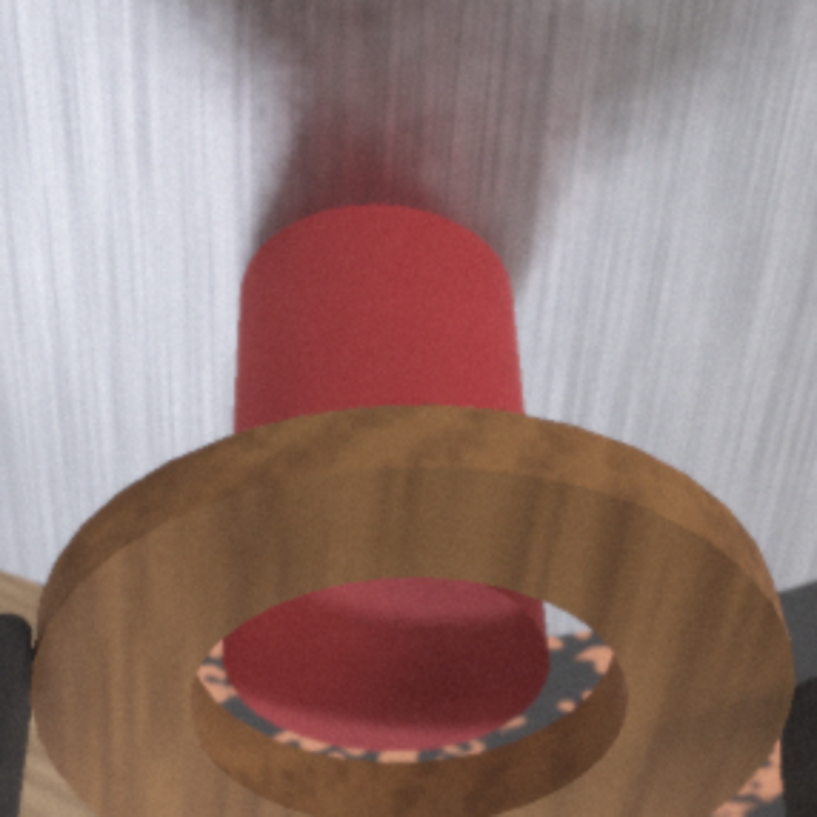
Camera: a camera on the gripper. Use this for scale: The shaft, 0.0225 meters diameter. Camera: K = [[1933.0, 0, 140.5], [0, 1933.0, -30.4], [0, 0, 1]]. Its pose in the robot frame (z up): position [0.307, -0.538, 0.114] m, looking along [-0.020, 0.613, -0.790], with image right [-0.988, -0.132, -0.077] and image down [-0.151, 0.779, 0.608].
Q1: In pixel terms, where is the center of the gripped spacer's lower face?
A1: (401, 644)

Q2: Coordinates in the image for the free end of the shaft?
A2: (384, 662)

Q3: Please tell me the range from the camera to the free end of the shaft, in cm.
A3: 14.2 cm

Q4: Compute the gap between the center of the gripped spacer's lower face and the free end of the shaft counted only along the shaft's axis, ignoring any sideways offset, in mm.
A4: 5.6

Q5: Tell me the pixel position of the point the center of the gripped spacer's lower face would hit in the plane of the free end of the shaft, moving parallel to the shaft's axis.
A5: (398, 569)

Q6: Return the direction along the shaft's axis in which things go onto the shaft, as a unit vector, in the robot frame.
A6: [0.00, 0.00, -1.00]

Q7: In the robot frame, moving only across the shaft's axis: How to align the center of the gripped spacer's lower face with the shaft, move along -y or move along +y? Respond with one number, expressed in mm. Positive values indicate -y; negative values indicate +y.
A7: -10.5

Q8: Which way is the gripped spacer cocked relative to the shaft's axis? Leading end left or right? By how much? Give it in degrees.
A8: 3° left

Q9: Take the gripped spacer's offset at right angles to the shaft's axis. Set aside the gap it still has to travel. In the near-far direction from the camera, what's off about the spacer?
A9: It's too near the camera.

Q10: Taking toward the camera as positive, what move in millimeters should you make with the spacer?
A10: -10.5 mm

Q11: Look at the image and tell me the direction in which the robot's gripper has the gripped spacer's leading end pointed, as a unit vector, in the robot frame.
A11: [0.04, 0.02, -1.00]
